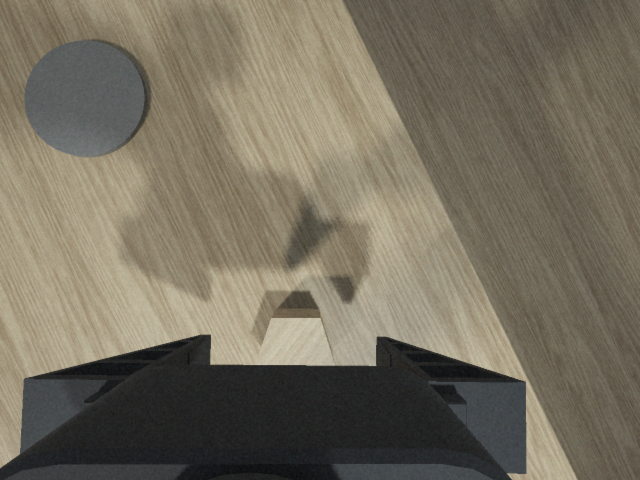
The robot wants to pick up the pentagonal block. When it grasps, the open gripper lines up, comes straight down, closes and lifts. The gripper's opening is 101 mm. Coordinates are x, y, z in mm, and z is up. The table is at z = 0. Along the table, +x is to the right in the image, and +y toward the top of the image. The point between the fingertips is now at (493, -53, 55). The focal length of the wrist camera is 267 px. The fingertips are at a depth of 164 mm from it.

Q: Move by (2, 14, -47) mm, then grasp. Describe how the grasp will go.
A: It's held firmly, and lifts cleanly.
